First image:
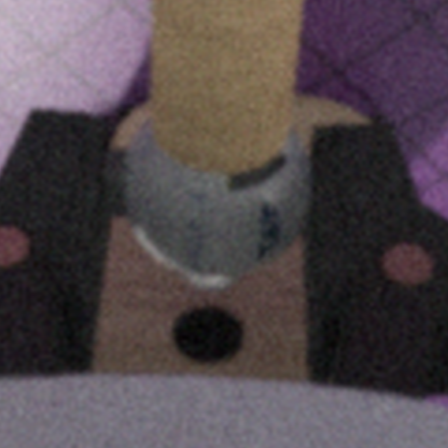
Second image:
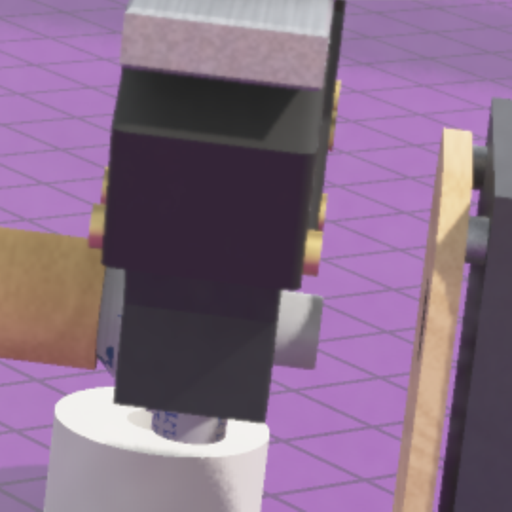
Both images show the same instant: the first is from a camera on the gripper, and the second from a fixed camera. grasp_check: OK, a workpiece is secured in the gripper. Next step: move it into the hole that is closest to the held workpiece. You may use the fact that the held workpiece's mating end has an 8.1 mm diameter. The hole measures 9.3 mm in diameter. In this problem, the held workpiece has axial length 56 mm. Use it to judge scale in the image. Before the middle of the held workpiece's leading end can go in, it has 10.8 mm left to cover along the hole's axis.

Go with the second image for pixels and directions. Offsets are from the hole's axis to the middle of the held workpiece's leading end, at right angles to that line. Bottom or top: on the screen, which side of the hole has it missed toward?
bottom
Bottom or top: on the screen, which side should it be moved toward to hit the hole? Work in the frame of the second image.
top
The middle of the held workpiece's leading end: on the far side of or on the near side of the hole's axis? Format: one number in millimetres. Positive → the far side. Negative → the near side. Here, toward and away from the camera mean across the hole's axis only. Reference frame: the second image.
+0.9
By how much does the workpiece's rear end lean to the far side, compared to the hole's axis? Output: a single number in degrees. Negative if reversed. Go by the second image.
0
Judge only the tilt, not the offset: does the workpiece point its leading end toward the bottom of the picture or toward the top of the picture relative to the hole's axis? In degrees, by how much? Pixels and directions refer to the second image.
0 degrees
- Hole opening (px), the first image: (208, 334)
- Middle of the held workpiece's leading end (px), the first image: (212, 265)
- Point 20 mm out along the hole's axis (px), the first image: (213, 234)
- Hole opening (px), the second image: (423, 321)
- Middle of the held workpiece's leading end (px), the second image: (319, 333)
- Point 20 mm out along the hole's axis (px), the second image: (237, 297)
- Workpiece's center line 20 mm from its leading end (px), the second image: (135, 309)
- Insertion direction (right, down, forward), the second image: [0.99, 0.12, -0.11]
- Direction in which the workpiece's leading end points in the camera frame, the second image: [0.99, 0.12, -0.11]
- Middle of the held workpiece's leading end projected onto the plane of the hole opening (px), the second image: (419, 346)
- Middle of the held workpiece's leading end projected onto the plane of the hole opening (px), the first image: (209, 316)
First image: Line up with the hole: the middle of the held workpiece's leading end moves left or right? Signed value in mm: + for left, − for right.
0.0
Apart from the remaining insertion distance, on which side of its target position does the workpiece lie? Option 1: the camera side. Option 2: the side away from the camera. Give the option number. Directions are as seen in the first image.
2
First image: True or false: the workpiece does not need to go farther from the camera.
True
